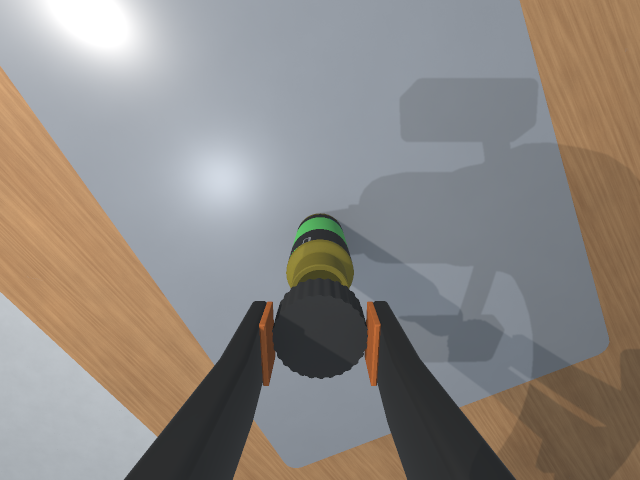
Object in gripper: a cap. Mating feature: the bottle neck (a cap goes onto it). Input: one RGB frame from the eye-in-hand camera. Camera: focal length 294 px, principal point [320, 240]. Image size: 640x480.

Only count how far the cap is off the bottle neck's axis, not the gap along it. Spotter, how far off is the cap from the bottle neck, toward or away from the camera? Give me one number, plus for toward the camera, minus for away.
-1.5 mm
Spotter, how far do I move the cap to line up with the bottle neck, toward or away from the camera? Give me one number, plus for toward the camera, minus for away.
+1.5 mm
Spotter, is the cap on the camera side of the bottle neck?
No
